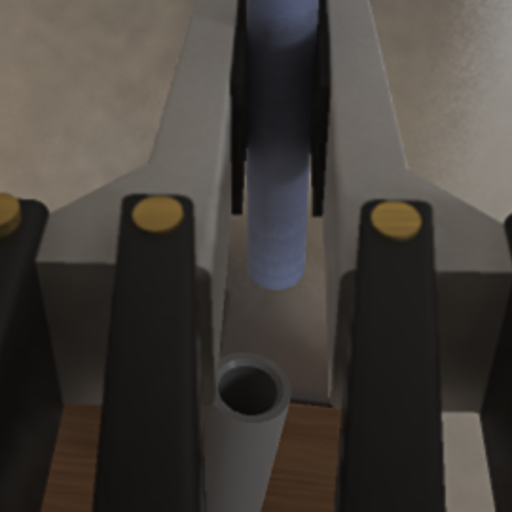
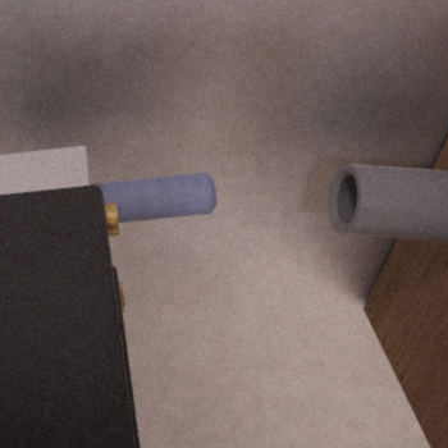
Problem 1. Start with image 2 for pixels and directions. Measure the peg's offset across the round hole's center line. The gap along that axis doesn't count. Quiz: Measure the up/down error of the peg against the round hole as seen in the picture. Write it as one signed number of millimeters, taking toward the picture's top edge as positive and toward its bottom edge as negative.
-1 mm

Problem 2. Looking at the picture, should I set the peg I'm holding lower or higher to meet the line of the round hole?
higher

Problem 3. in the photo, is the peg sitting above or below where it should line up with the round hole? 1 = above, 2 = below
2

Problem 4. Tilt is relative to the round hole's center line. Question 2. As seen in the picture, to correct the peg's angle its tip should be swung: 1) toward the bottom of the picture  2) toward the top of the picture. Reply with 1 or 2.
1

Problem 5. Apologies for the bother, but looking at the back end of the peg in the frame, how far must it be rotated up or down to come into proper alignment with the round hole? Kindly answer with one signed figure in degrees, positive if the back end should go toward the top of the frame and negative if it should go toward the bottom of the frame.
+10°

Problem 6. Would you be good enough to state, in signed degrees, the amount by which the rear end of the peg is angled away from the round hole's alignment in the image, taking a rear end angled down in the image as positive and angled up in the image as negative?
+10°

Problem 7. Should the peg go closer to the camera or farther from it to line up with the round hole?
Farther

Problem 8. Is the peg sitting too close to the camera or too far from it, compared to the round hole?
Too close

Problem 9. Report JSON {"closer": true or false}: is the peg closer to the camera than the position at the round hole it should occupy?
{"closer": true}
